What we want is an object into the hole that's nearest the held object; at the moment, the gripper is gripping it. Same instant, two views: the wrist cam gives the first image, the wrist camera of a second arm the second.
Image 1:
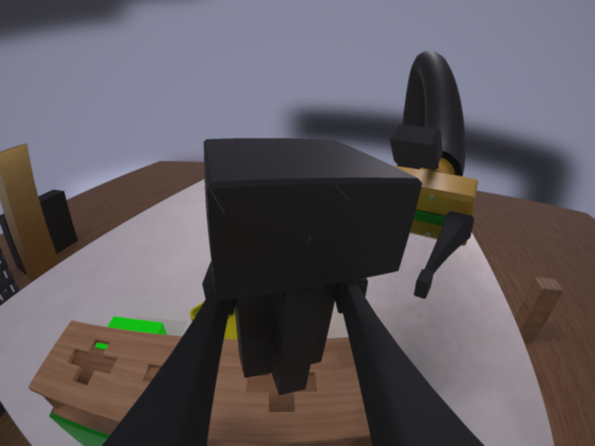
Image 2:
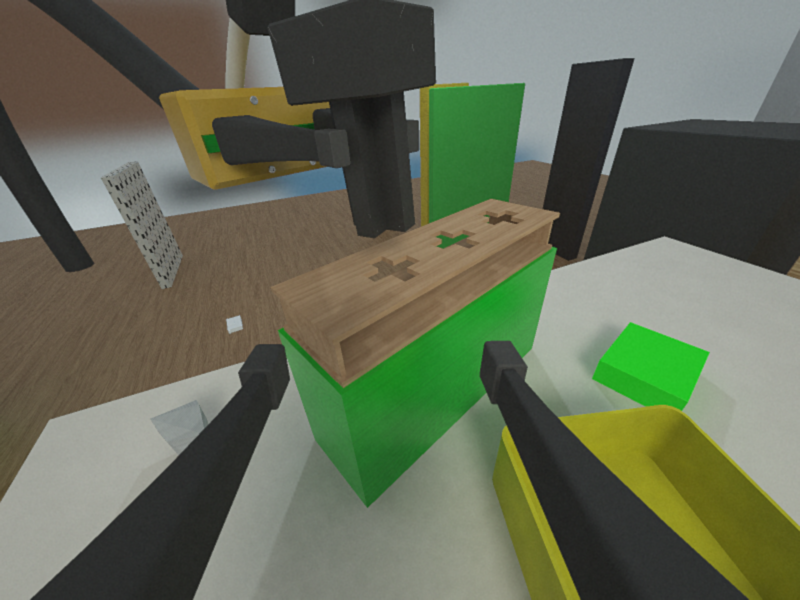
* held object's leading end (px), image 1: (280, 360)
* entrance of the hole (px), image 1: (281, 382)
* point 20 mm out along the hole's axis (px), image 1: (280, 362)
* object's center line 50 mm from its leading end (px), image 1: (285, 280)
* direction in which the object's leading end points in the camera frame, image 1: [-0.08, 0.90, 0.44]
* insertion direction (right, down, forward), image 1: [-0.01, 0.90, 0.43]
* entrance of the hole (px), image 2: (392, 267)
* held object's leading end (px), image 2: (383, 224)
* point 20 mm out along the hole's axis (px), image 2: (390, 239)
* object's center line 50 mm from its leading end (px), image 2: (370, 133)
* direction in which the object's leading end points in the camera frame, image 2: [0.11, 0.81, 0.58]
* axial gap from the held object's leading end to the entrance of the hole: 28.1 mm
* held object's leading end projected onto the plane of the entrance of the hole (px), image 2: (387, 265)
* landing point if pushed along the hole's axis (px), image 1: (281, 389)
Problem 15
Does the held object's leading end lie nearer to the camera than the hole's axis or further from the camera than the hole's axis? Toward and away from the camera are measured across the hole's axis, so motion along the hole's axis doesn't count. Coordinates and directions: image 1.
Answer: nearer
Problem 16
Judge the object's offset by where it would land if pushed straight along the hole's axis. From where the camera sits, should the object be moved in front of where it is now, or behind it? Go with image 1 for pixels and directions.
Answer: behind
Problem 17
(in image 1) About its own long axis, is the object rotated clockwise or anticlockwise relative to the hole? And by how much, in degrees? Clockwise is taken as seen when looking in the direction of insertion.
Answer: anticlockwise, 16°
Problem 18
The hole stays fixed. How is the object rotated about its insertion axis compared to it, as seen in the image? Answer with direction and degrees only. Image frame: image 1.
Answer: counterclockwise 16 degrees
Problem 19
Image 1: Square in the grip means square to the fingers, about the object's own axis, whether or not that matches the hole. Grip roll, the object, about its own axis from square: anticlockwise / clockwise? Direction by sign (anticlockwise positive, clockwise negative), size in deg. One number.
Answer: +16
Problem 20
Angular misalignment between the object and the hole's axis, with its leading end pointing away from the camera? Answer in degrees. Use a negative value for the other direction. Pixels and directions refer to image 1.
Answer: +1
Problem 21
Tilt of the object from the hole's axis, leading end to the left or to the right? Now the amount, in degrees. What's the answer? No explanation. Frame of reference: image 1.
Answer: left, 4°
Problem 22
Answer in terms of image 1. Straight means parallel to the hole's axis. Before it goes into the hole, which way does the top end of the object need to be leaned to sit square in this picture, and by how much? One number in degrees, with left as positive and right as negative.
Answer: 4°
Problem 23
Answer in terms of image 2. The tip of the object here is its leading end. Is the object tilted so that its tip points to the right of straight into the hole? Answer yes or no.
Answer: yes
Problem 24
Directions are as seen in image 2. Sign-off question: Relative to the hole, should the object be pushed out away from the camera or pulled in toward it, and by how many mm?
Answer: In toward the camera, 3.6 mm
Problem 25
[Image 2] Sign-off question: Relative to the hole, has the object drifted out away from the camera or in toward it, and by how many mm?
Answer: Out away from the camera, 3.6 mm
